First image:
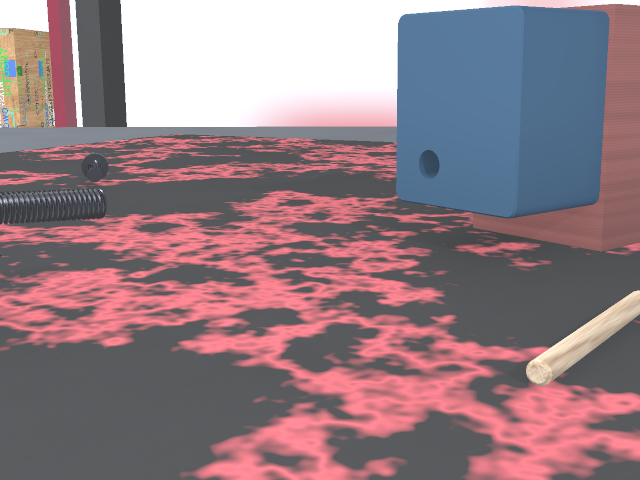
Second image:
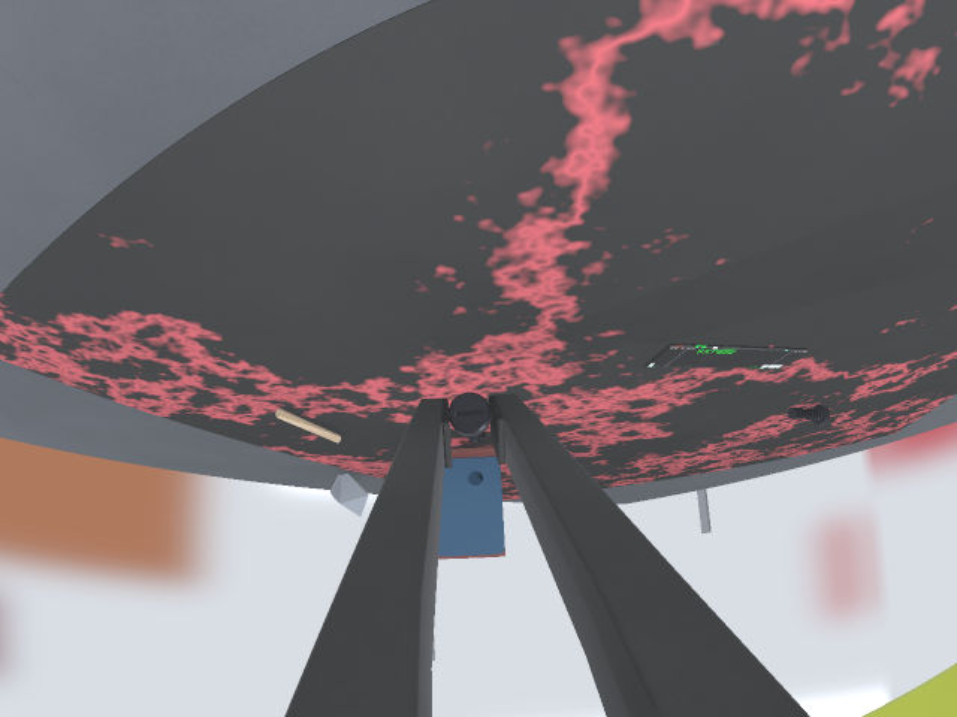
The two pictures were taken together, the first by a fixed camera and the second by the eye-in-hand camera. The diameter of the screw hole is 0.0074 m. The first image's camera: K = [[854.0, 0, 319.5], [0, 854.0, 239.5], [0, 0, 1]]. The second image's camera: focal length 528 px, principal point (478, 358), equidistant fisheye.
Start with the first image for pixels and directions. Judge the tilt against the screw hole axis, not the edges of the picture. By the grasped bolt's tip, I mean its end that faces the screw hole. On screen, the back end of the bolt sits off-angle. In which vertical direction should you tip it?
Down
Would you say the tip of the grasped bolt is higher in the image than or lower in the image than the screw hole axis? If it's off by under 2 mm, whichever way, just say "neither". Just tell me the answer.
neither
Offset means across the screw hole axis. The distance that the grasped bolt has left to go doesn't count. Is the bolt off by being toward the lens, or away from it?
Away from the lens, 1.7 mm.
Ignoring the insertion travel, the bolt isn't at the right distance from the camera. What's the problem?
It's too far from the camera.
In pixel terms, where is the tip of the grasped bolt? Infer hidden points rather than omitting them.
(101, 203)
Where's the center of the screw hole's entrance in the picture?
(428, 164)
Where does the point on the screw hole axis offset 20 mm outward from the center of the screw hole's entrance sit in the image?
(369, 170)
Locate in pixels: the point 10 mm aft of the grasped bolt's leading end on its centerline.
(51, 205)
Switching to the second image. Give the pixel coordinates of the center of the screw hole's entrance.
(475, 478)
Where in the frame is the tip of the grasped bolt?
(476, 434)
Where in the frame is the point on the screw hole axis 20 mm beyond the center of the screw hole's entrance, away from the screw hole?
(474, 471)
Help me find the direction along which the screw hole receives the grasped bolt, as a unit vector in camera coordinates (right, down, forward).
[0.01, 0.37, 0.93]
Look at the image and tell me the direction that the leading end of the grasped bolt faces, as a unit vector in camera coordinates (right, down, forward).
[0.05, 0.31, 0.95]
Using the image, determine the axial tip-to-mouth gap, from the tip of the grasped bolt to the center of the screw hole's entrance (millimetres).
87.9
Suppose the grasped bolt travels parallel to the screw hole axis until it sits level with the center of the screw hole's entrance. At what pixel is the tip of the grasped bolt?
(478, 475)
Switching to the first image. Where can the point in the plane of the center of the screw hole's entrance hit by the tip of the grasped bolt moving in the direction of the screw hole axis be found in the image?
(424, 169)
